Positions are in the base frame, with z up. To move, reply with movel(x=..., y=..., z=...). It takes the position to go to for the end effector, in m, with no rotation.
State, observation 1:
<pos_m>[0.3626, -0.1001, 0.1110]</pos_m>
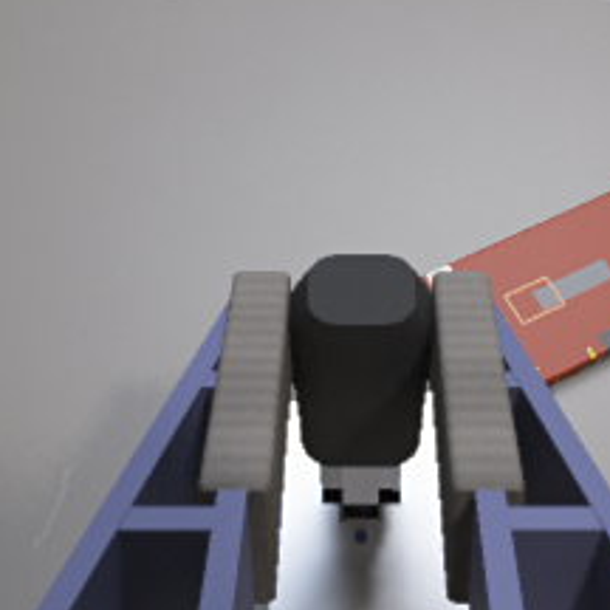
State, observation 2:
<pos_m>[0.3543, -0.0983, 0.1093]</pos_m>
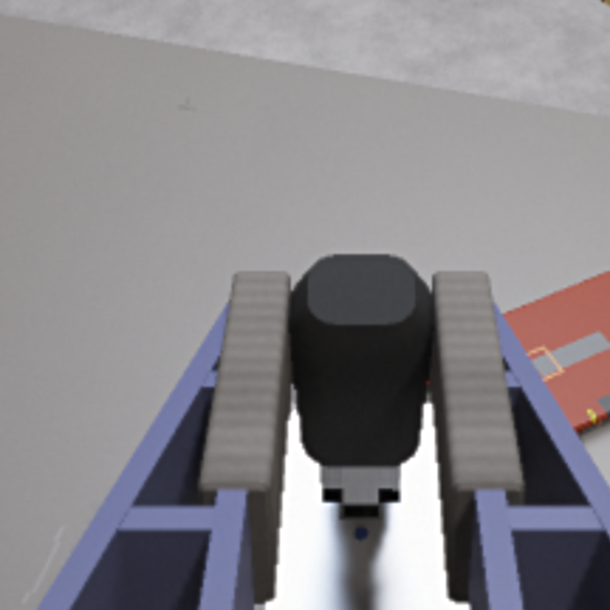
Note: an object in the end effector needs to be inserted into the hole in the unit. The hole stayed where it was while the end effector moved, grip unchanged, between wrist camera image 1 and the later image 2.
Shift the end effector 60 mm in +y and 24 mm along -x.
movel(x=0.3303, y=-0.0383, z=0.1093)
